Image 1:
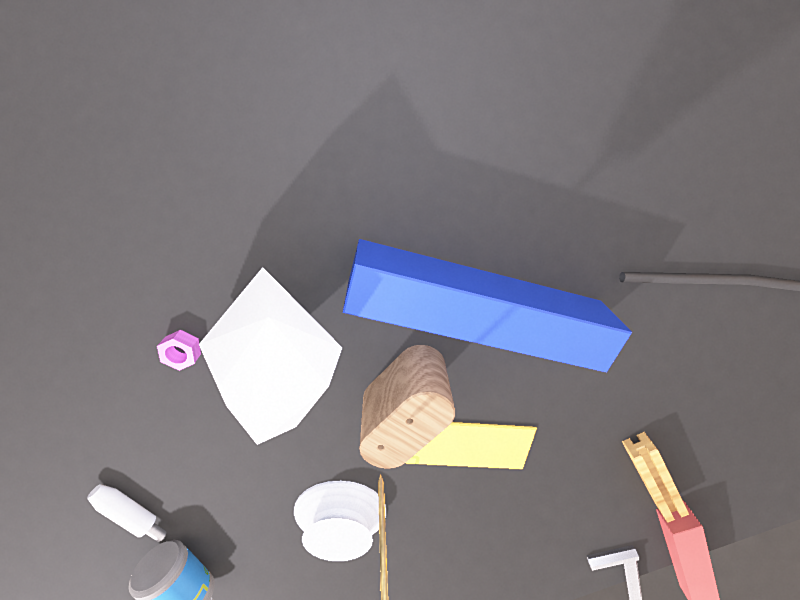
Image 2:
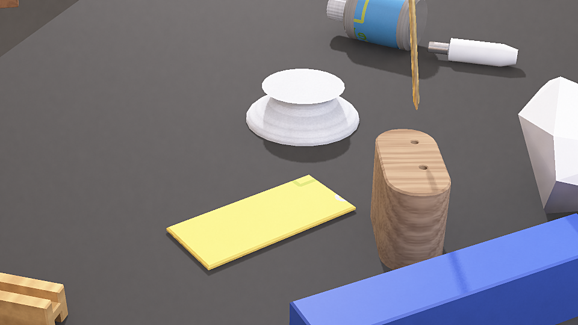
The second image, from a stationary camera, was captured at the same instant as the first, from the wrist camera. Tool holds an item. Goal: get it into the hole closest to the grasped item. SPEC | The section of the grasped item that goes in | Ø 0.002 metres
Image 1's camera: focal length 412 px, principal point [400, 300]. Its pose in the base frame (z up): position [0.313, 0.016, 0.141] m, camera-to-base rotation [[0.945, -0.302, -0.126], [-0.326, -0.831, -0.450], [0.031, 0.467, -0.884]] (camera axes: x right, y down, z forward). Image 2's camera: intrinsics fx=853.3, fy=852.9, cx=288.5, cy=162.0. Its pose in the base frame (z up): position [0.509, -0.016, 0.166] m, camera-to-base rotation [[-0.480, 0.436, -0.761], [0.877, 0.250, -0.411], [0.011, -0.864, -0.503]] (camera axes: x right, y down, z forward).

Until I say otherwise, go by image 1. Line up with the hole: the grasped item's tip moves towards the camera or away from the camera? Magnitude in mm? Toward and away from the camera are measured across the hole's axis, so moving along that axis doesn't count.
0.4 mm towards
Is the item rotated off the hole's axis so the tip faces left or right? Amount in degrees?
2 deg left
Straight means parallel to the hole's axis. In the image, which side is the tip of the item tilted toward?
Left
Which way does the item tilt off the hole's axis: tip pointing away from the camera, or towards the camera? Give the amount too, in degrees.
8 deg towards
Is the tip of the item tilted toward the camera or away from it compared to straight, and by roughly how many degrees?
Toward the camera, 8°
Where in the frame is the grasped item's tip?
[380, 474]
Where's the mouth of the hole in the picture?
[380, 447]
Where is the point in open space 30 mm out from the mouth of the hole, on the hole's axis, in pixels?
[379, 523]
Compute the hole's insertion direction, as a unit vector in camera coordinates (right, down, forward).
[-0.03, -0.47, 0.88]
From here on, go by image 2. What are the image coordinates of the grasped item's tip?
[416, 109]
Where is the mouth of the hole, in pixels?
[414, 141]
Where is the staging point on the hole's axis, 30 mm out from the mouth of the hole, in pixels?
[422, 58]
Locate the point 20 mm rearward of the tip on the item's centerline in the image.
[414, 51]
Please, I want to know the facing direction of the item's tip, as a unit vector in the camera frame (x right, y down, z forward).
[0.11, 0.89, 0.44]
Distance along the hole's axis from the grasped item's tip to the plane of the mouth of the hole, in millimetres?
11.7 mm
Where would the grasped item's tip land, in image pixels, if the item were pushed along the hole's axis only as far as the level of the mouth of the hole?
[413, 141]
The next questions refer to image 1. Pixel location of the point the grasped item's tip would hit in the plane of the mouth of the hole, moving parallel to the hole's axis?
[380, 448]
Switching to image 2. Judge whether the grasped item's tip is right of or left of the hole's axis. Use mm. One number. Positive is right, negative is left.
-0.3
